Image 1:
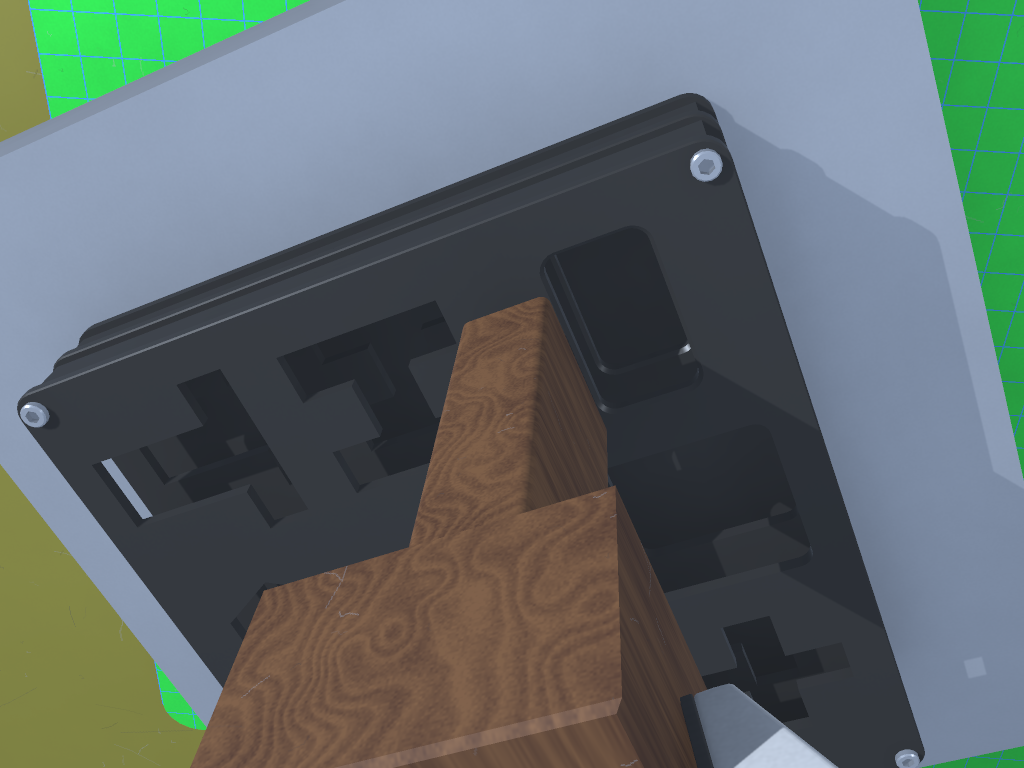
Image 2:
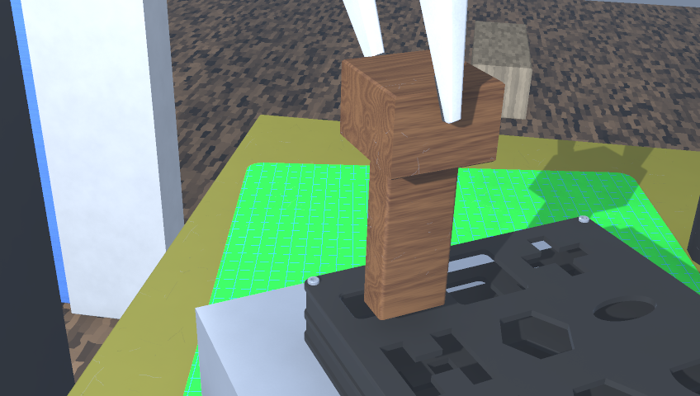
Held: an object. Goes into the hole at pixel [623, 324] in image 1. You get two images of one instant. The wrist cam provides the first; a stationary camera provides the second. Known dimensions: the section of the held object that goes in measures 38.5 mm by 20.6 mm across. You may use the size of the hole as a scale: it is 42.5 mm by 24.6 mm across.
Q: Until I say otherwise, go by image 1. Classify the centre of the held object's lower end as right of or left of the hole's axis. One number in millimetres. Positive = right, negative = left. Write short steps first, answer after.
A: Tip at (536, 381), hole at (623, 324)
Gap along the axis ≈ 11.1 mm
Pushed straight in, it lands at (539, 358)
Its miss has a component of 83.3 px left
Scale that way ≈ 4.32 px/mm
Offset = 83.3 / 4.32 = 19.3 mm
So: -19.3

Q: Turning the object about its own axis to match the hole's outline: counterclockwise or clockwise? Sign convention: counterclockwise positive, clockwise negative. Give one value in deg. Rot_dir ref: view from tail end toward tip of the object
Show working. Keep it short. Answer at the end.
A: Across its tip, its midline runs from (494, 395) to (579, 367)
Matched to the hole, that would run from (494, 395) to (579, 367)
So it's rolled about 0°
So: 0

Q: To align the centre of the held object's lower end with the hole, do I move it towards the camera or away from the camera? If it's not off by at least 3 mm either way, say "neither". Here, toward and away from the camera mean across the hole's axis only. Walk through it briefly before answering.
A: Image 1: tip at (536, 381), hole at (623, 324)
Image 2: tip at (404, 301), hole at (382, 297)
Let g be the gap along the axis, d the offset away from image 1's camera, and s the offset to the right in image 1
s ≈ -19.3 mm
In image 1 it looks 11.7 mm out along the axis: 0.45 g + 0.89 d + 0.08 s = 11.7
In image 2 it looks -1.2 mm out along the axis: 0.82 g + 0.06 d + 0.57 s = -1.2
Solving: g = 11.3 mm, d = 9.2 mm
So: towards

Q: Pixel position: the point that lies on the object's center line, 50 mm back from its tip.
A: (523, 517)

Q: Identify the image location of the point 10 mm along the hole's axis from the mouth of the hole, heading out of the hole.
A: (624, 345)

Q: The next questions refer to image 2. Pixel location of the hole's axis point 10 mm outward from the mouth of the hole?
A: (383, 282)

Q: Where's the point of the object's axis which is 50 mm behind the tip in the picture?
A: (410, 217)

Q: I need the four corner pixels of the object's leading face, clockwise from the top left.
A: (362, 299), (426, 283), (446, 304), (380, 320)

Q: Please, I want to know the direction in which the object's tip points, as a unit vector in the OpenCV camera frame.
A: [-0.03, 0.89, 0.46]

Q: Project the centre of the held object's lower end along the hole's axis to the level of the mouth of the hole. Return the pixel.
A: (403, 319)
